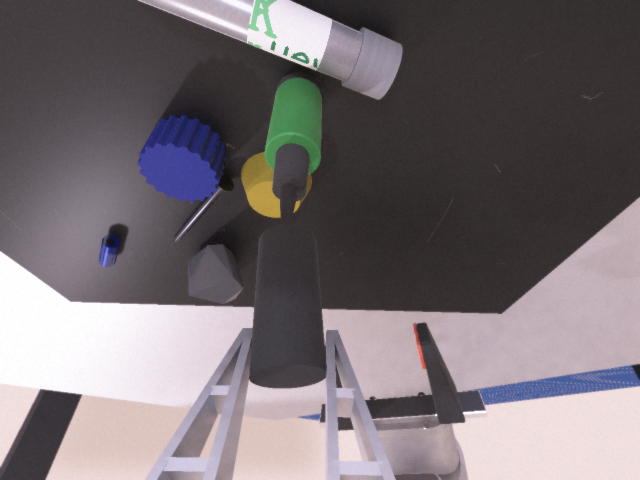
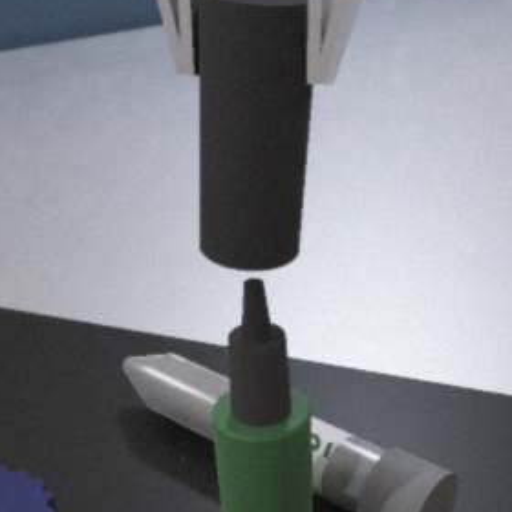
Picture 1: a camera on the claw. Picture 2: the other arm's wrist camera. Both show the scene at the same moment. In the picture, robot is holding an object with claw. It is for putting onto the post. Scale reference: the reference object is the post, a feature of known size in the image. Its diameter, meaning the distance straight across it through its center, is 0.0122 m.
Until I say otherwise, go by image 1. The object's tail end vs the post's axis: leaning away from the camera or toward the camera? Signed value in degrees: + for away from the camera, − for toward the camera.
-3

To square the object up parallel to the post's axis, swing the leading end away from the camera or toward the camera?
Toward

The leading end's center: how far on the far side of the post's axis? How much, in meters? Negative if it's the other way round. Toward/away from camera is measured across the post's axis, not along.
0.0028

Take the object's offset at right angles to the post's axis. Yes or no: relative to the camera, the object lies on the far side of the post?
Yes

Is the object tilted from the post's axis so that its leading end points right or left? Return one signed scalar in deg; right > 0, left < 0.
-5

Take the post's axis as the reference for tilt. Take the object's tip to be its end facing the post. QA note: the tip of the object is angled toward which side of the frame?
Left
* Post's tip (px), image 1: (286, 216)
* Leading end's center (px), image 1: (287, 242)
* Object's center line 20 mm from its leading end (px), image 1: (288, 303)
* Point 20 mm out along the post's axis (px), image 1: (280, 273)
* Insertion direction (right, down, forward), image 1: [0.02, -0.80, 0.60]
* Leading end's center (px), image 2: (249, 249)
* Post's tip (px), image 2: (253, 282)
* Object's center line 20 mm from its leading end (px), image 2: (254, 126)
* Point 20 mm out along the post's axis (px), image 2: (246, 170)
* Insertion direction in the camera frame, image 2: [0.04, 0.76, 0.65]
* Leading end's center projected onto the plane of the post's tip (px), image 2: (252, 290)
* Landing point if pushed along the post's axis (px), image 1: (289, 222)

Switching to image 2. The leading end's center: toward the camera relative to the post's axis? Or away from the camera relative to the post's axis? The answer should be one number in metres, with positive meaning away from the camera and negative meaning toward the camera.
-0.0030

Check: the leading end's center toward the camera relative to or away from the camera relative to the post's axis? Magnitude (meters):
0.0030 m toward
